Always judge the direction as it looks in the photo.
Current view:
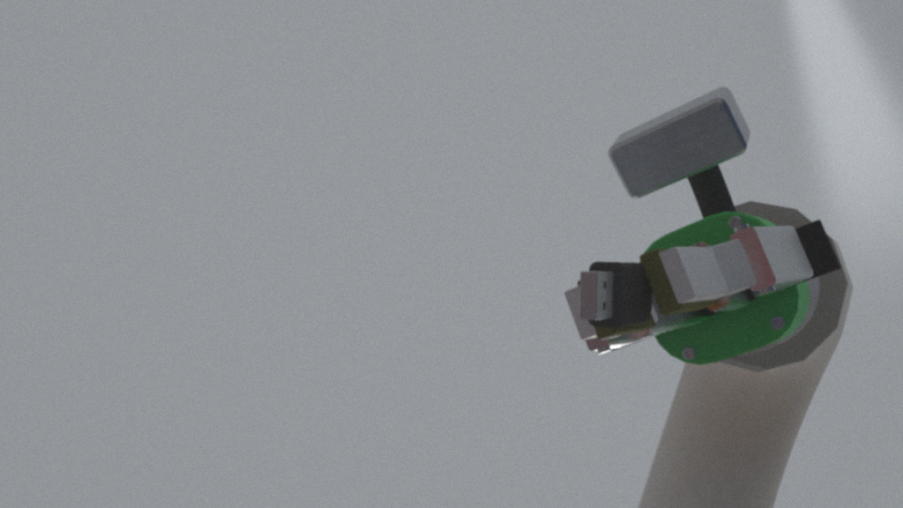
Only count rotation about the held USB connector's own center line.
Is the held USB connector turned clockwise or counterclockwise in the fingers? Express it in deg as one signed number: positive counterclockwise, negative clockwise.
-23.2
